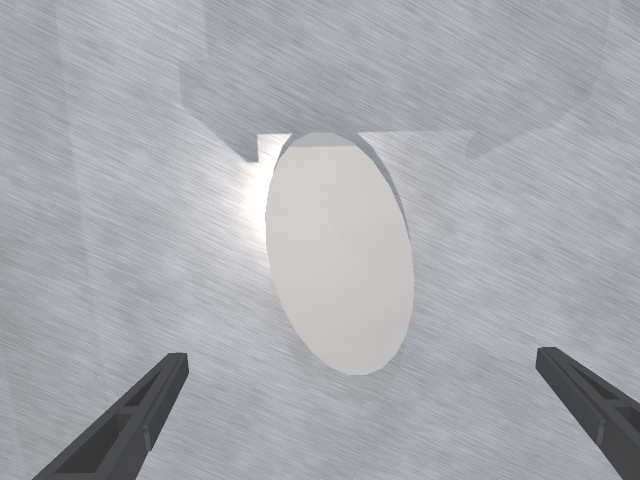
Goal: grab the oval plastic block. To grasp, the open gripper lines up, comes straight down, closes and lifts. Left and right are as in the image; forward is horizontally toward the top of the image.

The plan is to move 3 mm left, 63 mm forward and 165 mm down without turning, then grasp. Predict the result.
The fingers miss it, and close on air.

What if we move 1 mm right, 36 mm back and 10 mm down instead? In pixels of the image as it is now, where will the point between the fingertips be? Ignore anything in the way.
[358, 439]

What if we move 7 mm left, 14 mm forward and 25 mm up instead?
[343, 364]

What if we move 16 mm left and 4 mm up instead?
[306, 367]

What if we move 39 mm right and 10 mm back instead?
[493, 391]

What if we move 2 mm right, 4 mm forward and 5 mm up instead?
[370, 358]

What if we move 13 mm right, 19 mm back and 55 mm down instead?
[381, 330]

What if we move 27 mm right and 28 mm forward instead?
[463, 269]

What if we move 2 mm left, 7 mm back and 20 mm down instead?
[351, 348]
